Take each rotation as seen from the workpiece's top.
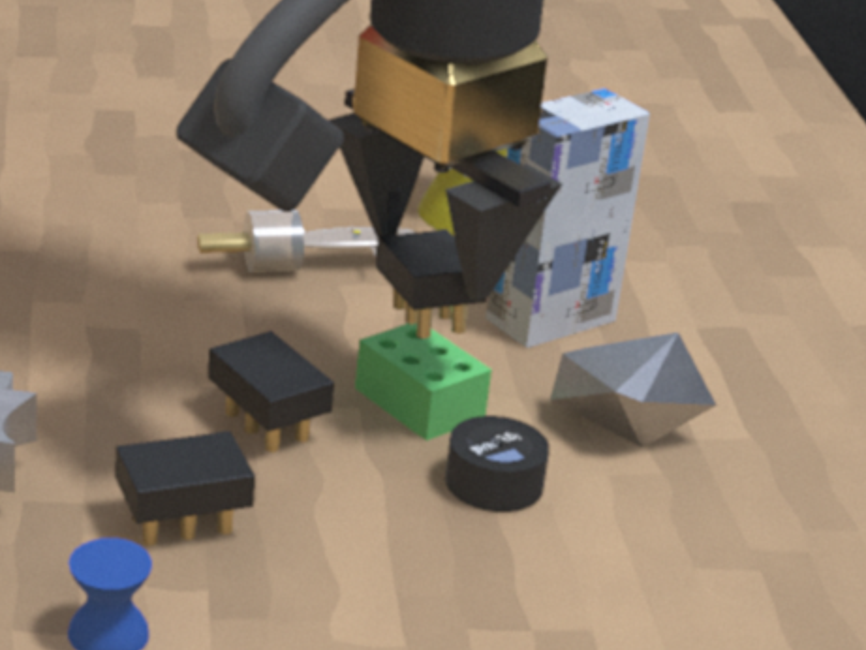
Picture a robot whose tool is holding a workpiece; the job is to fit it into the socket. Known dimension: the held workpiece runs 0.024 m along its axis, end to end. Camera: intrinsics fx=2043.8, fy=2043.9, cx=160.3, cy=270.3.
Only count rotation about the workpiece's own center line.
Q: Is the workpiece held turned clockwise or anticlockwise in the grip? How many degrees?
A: Clockwise, 21°

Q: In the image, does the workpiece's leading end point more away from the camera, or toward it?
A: Away
